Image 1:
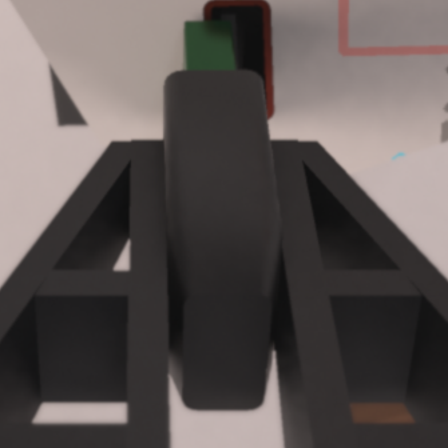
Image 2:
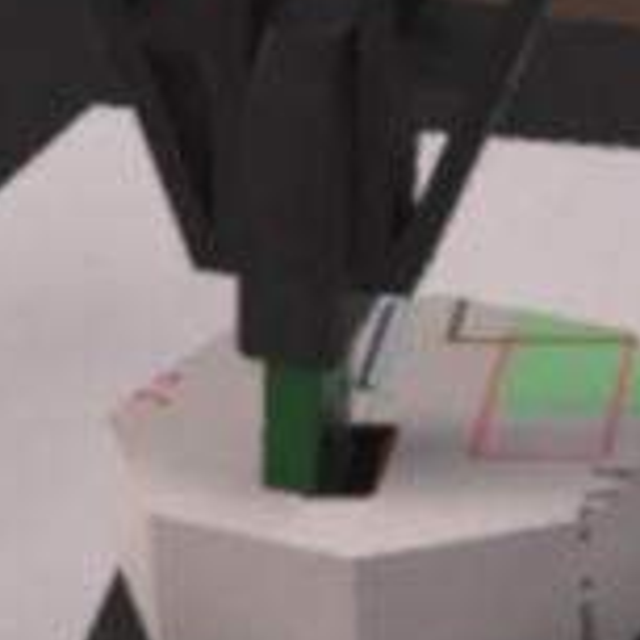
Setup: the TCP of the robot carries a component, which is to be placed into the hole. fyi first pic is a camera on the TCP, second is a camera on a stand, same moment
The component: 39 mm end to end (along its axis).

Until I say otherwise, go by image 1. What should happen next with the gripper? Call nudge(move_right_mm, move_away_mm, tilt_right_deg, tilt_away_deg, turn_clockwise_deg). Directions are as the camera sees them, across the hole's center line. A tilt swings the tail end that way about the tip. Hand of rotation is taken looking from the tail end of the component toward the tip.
nudge(3.1, -1.4, -6, 1, -5)
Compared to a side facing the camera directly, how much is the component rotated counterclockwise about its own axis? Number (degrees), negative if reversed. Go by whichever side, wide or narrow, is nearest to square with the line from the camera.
-4.9
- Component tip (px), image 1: x=205, y=73
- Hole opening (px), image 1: x=239, y=61
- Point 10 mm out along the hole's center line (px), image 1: x=234, y=119
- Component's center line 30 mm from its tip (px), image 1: x=219, y=275
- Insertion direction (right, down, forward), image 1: [0.10, -0.59, 0.80]
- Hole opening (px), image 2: x=349, y=460
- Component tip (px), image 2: x=306, y=461
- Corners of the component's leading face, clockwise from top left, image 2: x=298, y=424, x=352, y=432, x=315, y=498, x=259, y=490
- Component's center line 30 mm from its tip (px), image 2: x=318, y=114
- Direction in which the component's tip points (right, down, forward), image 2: [-0.05, 0.91, 0.40]
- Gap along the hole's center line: 0.4 mm
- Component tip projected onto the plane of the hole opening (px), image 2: x=306, y=465
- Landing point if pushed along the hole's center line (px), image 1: x=206, y=71
